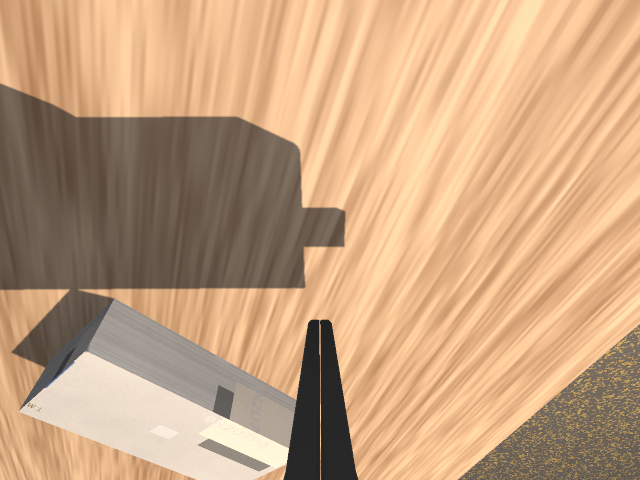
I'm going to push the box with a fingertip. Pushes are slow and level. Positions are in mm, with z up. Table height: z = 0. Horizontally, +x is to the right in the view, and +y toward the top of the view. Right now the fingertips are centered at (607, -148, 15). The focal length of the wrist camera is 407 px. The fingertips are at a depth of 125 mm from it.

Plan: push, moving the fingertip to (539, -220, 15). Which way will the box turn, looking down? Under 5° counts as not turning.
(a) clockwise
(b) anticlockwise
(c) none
a

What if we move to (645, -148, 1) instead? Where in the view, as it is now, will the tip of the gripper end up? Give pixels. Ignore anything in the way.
(432, 292)
